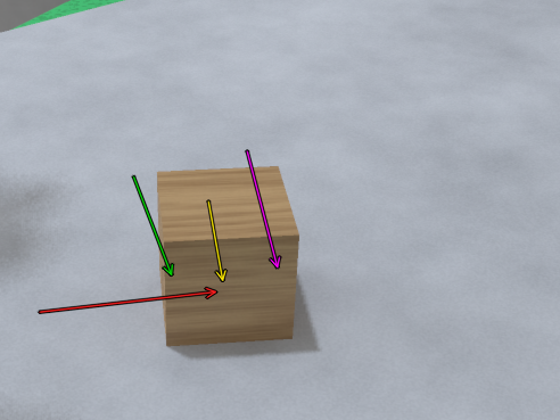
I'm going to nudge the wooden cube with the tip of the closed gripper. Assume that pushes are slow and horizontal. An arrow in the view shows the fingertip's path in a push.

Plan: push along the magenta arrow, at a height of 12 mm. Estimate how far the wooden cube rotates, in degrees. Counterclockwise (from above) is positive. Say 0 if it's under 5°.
-37

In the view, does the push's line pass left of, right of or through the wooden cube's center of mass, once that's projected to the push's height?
Right of it

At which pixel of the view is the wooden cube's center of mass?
(223, 254)

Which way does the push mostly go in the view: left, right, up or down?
down

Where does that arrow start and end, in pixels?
From (247, 151) to (277, 267)
